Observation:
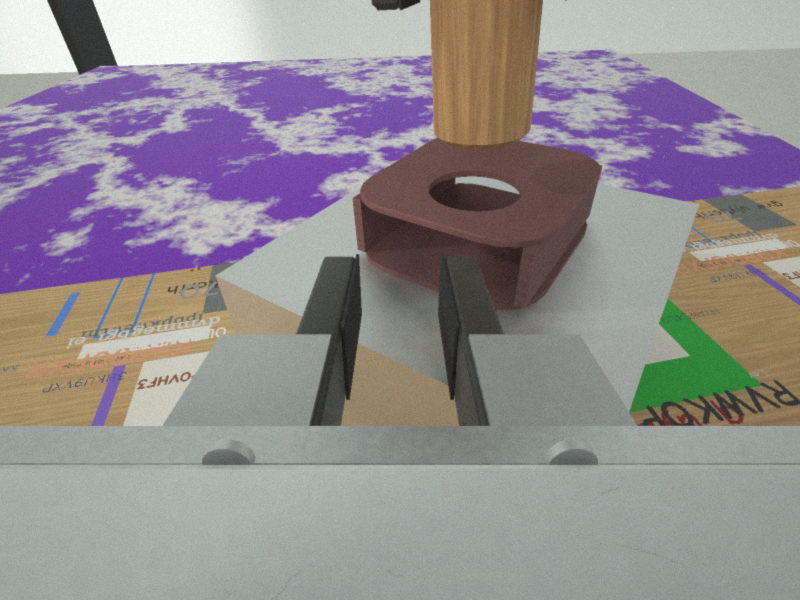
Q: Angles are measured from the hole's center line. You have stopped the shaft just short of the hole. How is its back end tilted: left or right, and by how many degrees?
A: Left, 3°
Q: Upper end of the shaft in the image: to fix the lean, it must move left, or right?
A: right
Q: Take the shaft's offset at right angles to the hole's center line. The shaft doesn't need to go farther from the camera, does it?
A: No, it doesn't.
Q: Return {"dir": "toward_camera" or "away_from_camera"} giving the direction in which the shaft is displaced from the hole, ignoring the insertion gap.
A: {"dir": "away_from_camera"}
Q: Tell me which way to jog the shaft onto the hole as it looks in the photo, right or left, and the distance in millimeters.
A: Left, 0.6 millimeters
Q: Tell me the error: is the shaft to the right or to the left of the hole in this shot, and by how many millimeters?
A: To the right, 0.6 millimeters
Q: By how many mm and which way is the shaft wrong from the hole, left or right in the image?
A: 0.6 mm right
